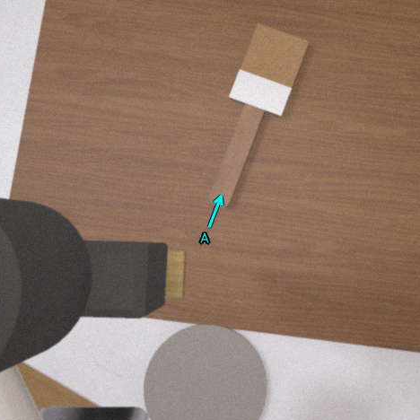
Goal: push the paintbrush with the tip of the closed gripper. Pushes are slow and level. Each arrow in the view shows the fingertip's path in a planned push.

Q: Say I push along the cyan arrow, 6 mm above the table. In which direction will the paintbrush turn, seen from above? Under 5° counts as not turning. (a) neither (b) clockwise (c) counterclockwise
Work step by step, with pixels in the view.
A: The push goes from (209, 226) to (220, 196).
In the view, it goes mostly up.
The center of mass is at (257, 102).
The push's line passes through the center of mass.
Pushing up, through the center of mass, slides it with almost no turn.
Answer: a
